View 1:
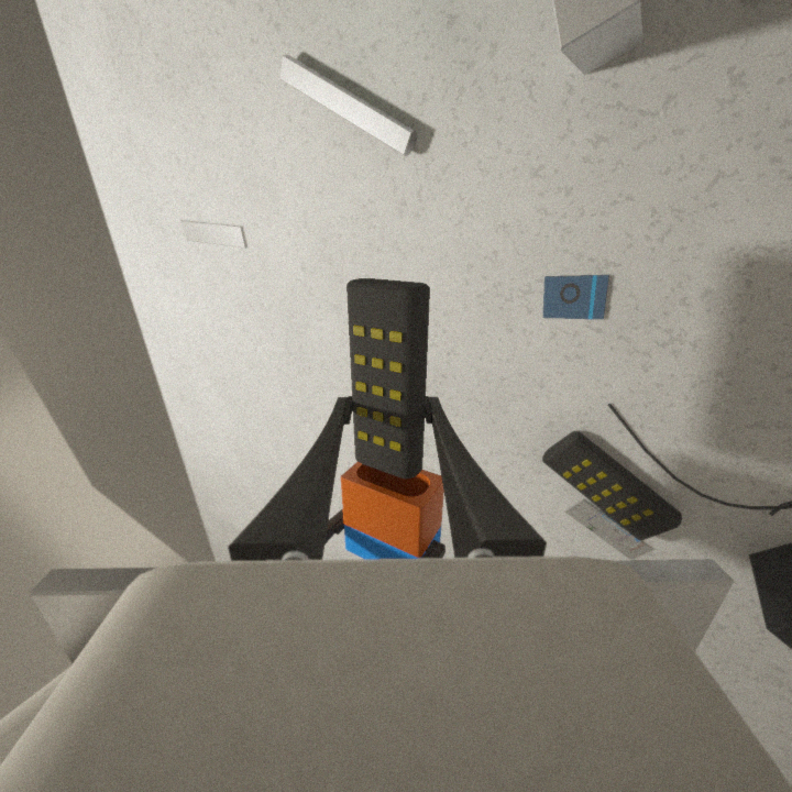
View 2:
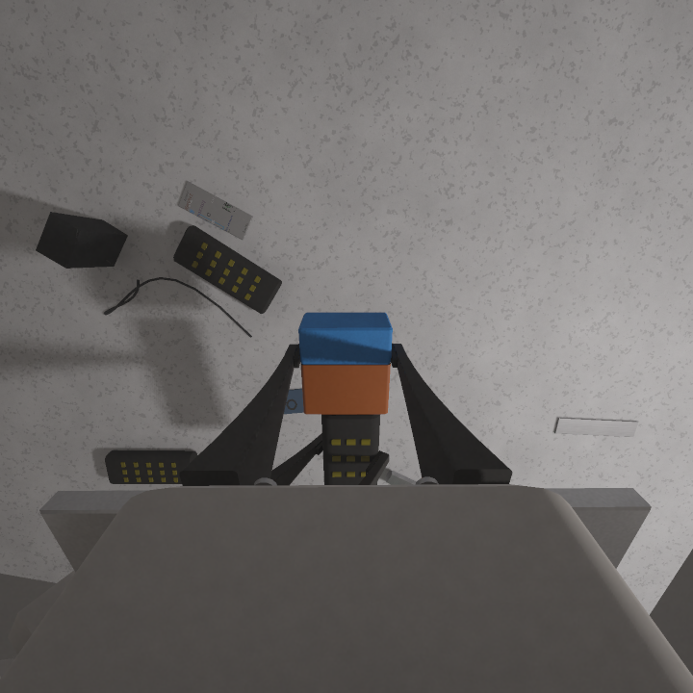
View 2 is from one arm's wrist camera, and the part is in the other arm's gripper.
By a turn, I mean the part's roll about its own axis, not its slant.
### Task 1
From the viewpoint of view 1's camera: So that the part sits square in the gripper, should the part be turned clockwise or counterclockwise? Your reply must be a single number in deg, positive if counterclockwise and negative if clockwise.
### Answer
+31
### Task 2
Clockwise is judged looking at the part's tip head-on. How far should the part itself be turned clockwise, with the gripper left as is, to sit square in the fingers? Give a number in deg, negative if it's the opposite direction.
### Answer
+31
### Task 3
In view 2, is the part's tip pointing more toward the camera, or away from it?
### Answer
toward
